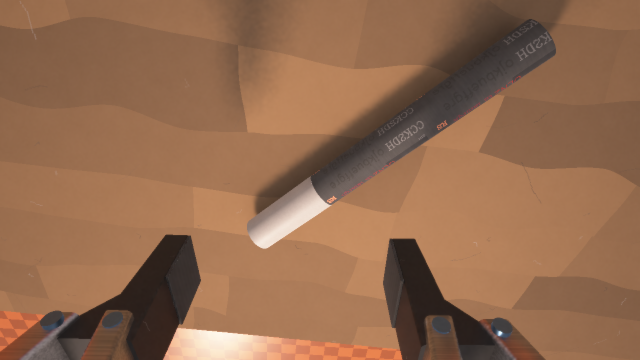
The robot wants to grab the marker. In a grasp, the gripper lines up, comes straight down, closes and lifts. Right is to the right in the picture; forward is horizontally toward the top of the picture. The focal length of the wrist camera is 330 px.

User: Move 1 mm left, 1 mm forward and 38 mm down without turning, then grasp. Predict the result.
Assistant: It's held firmly, and lifts cleanly.
